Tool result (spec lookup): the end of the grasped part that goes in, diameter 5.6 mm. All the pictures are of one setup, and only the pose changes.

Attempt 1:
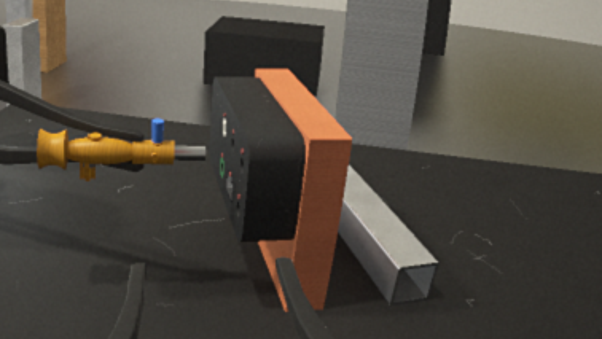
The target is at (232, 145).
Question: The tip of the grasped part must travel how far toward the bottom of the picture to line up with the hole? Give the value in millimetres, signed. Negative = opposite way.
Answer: -3.2
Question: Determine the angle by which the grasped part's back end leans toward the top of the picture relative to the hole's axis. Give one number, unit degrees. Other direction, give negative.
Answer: +2
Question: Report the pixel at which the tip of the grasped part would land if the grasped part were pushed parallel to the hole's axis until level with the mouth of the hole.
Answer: (235, 153)

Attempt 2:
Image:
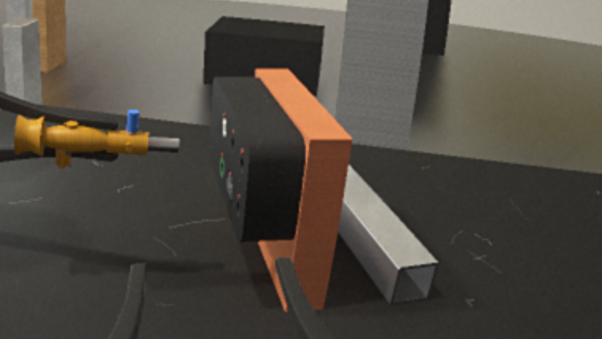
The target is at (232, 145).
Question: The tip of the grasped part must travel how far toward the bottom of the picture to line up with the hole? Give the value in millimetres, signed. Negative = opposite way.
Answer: 0.0
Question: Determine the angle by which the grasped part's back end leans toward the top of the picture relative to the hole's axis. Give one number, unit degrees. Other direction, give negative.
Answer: +4
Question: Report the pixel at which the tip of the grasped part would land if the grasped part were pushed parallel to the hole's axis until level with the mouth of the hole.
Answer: (232, 145)

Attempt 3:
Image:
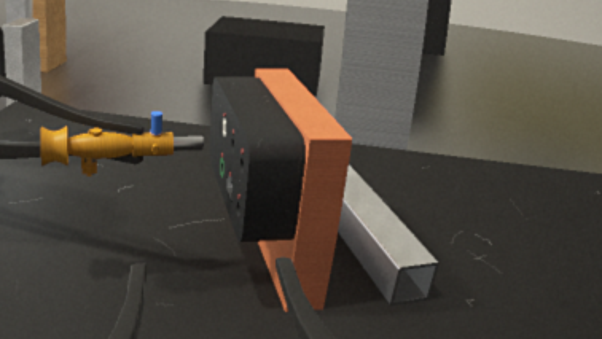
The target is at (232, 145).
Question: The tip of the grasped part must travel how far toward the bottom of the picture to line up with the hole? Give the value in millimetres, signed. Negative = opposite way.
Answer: +1.0
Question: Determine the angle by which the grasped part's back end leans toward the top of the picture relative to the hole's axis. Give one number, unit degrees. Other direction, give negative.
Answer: -1
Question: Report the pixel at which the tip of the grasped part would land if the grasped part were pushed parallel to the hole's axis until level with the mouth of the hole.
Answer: (231, 142)

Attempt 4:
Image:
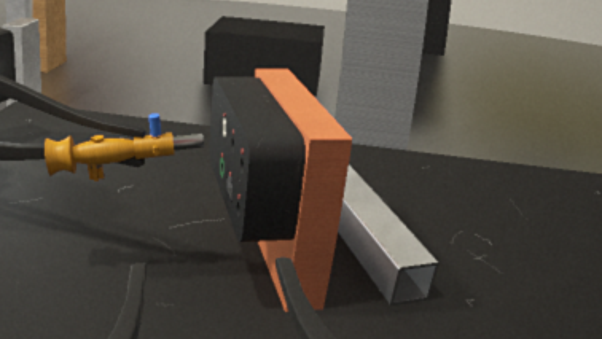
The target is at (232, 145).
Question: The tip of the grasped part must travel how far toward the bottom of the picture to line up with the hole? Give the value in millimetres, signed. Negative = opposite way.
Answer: +2.1
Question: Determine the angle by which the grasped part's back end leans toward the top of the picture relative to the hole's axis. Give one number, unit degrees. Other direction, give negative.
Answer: -6
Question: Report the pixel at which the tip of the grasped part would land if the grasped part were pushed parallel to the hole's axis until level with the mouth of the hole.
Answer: (229, 140)

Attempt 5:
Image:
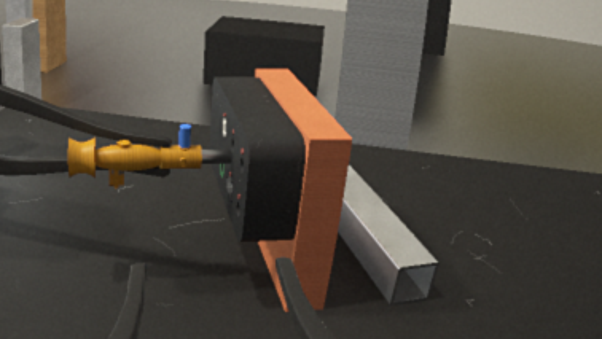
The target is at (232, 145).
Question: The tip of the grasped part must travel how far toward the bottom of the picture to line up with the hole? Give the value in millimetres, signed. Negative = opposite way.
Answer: -4.5
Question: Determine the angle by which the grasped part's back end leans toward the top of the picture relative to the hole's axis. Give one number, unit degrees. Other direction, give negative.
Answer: 0
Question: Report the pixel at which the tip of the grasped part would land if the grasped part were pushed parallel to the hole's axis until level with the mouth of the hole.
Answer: (232, 156)

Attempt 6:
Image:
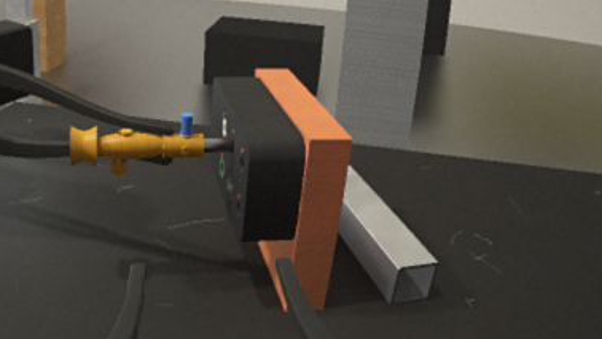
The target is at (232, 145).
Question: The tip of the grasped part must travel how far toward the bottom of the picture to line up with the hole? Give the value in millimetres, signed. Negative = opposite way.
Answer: 0.0
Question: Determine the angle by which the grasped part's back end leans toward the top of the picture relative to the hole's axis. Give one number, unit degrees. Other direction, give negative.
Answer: 0
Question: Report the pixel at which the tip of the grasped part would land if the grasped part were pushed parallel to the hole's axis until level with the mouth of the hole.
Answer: (232, 145)

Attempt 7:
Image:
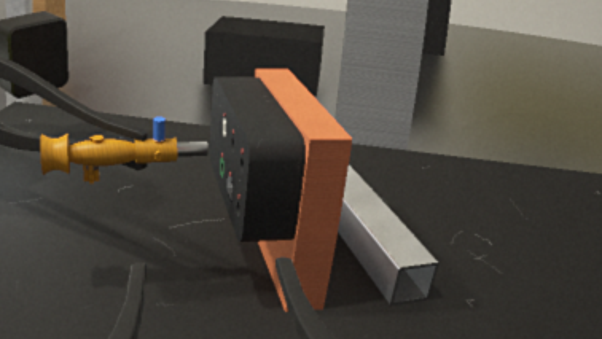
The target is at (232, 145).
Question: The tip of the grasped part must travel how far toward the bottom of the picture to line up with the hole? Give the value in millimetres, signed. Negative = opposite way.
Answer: -1.2
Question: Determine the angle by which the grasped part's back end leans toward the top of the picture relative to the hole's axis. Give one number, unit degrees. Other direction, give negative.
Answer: -2
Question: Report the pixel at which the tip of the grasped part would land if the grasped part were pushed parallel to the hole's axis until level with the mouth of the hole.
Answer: (234, 148)

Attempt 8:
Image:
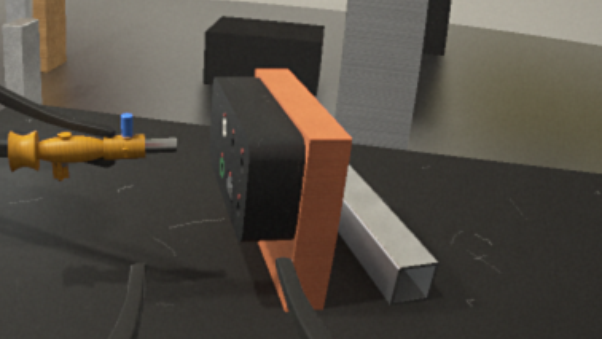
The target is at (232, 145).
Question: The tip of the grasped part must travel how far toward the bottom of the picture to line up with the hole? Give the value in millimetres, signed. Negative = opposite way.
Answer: +0.3
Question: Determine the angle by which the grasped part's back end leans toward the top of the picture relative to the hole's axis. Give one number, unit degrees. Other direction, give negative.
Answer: -2
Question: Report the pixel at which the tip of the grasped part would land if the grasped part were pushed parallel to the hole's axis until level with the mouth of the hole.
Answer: (235, 144)
